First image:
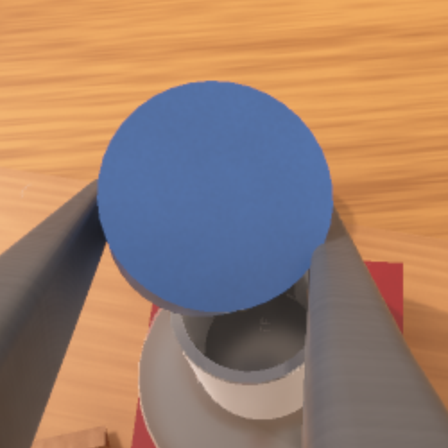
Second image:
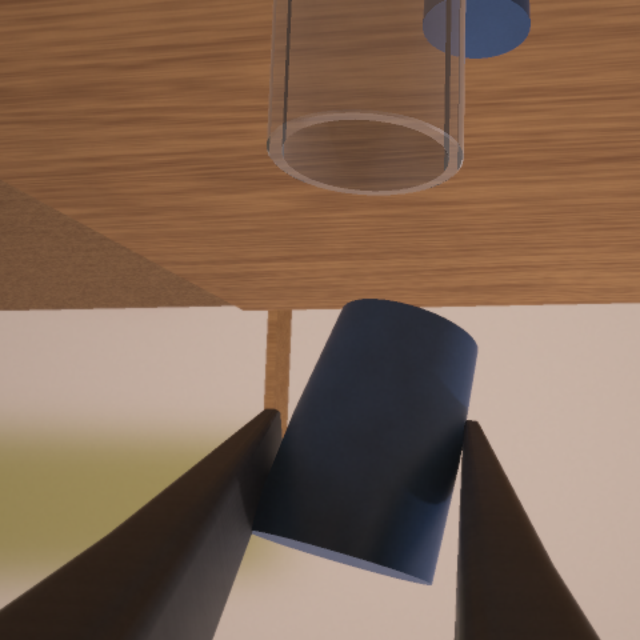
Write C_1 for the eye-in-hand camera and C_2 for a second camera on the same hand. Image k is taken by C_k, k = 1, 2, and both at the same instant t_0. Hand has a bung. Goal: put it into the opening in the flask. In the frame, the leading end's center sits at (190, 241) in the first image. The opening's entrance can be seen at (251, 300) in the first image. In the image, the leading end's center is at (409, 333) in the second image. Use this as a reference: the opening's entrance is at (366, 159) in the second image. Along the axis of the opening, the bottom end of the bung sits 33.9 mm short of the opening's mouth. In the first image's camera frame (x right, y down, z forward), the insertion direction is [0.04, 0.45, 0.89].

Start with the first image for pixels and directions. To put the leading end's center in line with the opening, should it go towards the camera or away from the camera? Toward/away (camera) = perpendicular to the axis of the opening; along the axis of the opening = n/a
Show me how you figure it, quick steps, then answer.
The first image: leading end at (190, 241), opening at (251, 300)
The second image: leading end at (409, 333), opening at (366, 159)
Let g be the gap along the axis, d the offset away from the first image's camera, and s the offset to the right in the first image
s ≈ -8.2 mm
In the first image it looks 13.4 mm out along the axis: 0.31 g + 0.95 d + 0.07 s = 13.4
In the second image it looks 30.7 mm out along the axis: 0.92 g + 0.35 d + 0.2 s = 30.7
Solving: g = 33.7 mm, d = 3.7 mm
Final answer: Towards
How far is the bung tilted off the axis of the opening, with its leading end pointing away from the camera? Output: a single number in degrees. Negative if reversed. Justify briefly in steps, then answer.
Leading end at (190, 241)
30 mm back along its center line: (208, 210)
If it were straight, that would be at (163, 171)
The difference has a component of 46.4 px towards the camera
At about 5.78 px/mm, that's 46.4 / 5.78 = 8.0 mm
Its tail end leans asin(8.0 / 30) = 15° that way, so its leading end points away from the camera
Final answer: 15
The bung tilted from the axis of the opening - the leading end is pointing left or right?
Left
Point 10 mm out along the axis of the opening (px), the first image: (247, 286)
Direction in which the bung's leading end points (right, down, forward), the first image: [-0.20, 0.25, 0.95]
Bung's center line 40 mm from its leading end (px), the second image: (344, 541)
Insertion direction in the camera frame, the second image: [0.02, -0.99, 0.11]
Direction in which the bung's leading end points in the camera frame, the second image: [0.27, -0.92, 0.29]
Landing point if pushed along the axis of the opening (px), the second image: (413, 160)
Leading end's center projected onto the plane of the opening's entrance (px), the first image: (211, 296)
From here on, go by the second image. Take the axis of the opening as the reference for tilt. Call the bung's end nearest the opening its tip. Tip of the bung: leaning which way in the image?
Right
